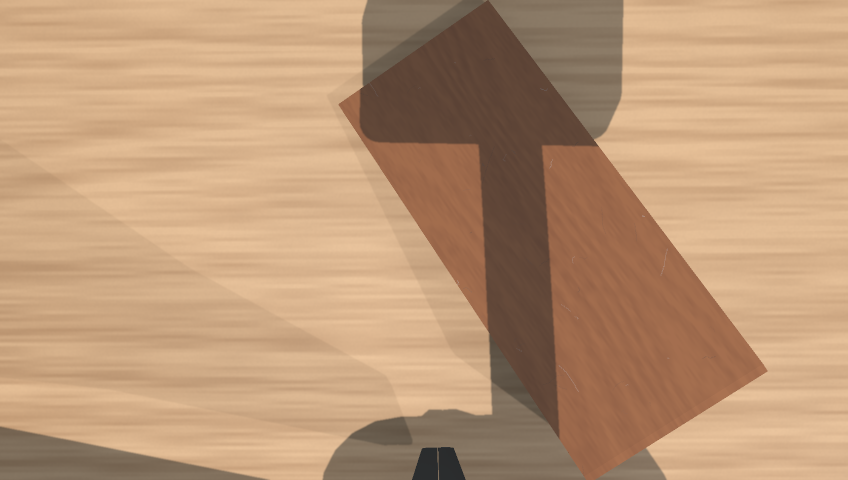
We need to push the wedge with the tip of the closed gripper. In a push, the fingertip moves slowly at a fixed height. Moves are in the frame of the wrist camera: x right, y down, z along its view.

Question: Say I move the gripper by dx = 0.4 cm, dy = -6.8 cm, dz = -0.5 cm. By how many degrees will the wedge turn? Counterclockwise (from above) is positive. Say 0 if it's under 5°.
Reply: -15

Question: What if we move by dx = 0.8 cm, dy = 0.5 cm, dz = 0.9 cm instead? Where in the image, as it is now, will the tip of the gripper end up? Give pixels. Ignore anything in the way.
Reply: (468, 466)

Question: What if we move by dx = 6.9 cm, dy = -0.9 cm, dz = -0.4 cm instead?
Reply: (719, 433)
